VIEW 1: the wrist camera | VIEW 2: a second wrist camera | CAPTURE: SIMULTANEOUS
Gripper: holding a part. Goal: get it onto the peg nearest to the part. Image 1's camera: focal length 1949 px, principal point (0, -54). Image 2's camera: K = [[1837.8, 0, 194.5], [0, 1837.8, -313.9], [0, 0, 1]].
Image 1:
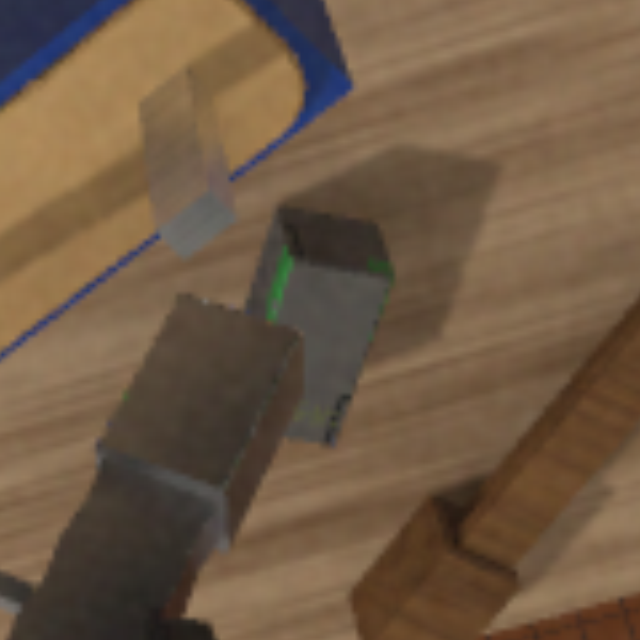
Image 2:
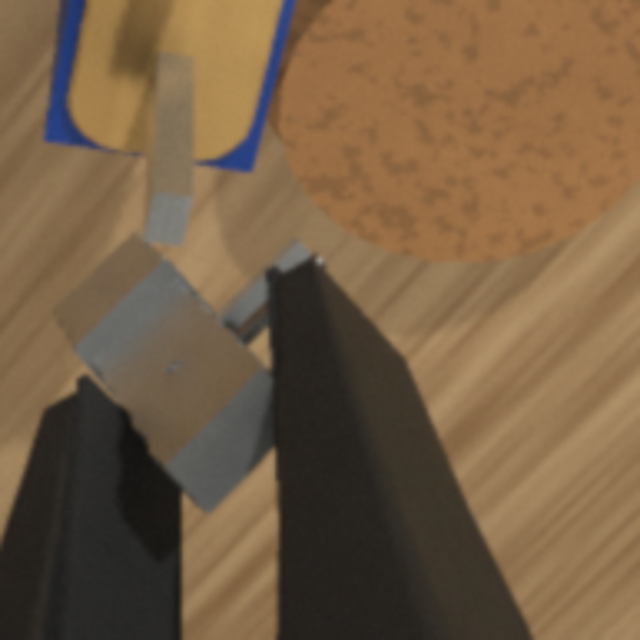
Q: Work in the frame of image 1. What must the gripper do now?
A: Swing the part's back end 31 degrees right and 14 degrees closer to the camera, pivoting on its leading end. Turn it 40 degrees counterclockwise, as seen from its back end. Shift the part 2.2 mm left and 3.9 mm closer to the camera. Then push it straight on.

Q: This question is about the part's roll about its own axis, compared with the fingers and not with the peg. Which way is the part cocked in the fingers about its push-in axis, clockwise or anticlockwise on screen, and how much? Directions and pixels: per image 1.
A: anticlockwise, 7°

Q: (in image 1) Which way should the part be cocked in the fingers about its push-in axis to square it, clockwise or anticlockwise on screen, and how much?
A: clockwise, 7°
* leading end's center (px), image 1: (242, 341)
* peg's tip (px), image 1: (196, 225)
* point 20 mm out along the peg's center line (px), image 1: (218, 351)
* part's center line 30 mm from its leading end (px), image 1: (96, 625)
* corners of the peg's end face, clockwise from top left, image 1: (154, 232), (209, 190), (238, 219), (184, 260)
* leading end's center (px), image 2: (123, 304)
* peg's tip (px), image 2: (168, 219)
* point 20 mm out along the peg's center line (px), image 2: (165, 356)
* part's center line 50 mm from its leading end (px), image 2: (228, 432)
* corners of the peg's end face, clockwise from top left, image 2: (154, 191), (193, 197), (182, 246), (143, 240)
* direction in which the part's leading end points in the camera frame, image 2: [-0.19, 0.14, 0.97]
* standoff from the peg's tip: 13.9 mm
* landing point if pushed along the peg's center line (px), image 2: (127, 212)
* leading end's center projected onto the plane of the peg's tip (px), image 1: (225, 255)

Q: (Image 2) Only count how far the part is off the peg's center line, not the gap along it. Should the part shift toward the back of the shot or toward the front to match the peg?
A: Toward the back

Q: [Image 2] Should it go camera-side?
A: No.

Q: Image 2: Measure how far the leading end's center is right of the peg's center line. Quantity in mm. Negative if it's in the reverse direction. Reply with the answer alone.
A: -4.4

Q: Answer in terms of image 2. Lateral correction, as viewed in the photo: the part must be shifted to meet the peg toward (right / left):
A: Right

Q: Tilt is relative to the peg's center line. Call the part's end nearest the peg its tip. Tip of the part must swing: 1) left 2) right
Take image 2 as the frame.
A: 2
